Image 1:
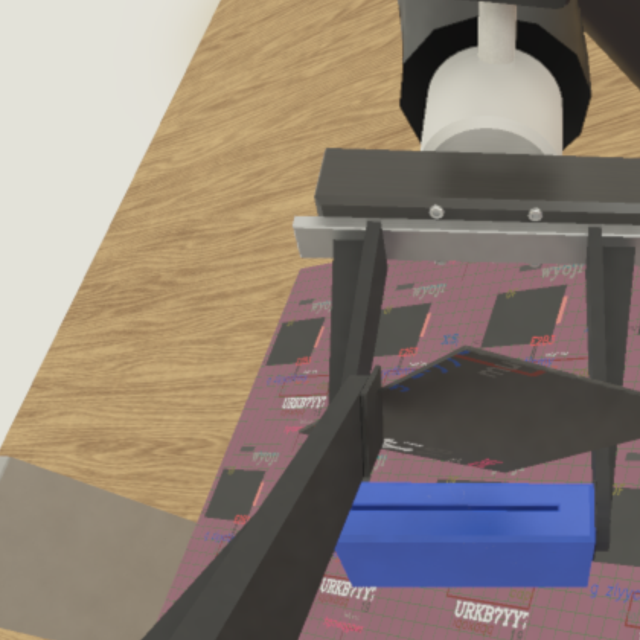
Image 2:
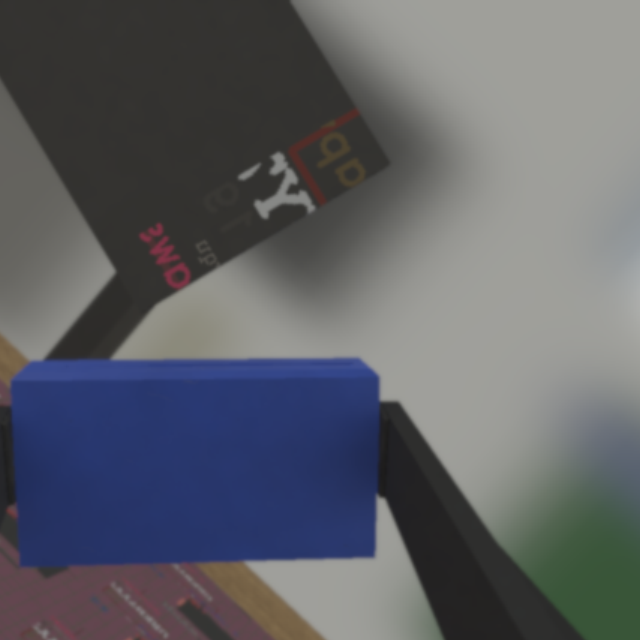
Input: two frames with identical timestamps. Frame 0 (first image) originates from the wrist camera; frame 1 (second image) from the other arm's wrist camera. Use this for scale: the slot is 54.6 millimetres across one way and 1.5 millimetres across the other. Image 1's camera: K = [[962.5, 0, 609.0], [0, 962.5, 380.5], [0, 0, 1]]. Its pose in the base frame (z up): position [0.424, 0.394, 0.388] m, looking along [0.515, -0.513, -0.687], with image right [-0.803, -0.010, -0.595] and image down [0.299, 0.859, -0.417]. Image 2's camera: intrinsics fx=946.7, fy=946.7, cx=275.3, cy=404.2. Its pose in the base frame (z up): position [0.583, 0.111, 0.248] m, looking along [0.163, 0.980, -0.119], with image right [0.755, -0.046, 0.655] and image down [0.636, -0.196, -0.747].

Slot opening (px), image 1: (455, 507)
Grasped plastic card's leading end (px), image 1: (407, 452)
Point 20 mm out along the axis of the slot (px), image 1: (450, 475)
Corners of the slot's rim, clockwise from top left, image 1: (354, 504), (555, 505), (555, 510), (353, 509)
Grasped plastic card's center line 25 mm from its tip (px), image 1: (452, 437)
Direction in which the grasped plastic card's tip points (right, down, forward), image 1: [-0.57, 0.20, 0.80]
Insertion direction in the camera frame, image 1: [-0.07, 0.51, 0.86]
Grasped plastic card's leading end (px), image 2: (266, 238)
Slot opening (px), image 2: (211, 364)
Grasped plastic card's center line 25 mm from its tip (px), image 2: (197, 125)
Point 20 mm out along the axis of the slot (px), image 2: (210, 260)
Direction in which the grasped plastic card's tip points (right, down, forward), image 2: [0.52, 0.85, -0.04]
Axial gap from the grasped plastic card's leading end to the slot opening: 24.2 mm
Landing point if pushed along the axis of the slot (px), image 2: (266, 367)
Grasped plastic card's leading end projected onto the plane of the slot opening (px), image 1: (417, 493)
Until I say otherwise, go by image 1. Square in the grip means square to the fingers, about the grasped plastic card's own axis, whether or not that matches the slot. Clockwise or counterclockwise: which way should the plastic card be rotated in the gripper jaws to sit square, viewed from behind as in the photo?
Counterclockwise
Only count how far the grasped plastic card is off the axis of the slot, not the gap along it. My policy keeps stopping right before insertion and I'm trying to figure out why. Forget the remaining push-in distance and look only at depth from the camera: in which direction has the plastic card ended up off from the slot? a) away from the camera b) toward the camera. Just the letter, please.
a
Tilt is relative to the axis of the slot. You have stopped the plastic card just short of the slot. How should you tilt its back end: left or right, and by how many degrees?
Left, 25°
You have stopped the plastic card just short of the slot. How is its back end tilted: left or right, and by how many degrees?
Right, 25°
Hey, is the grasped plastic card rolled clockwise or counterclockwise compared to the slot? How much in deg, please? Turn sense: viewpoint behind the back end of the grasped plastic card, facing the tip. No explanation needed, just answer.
Clockwise, 1°
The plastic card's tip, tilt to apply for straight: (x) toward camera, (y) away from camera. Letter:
x
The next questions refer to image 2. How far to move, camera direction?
3.6 mm away from the camera.
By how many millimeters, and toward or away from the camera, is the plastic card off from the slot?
3.6 mm toward the camera.
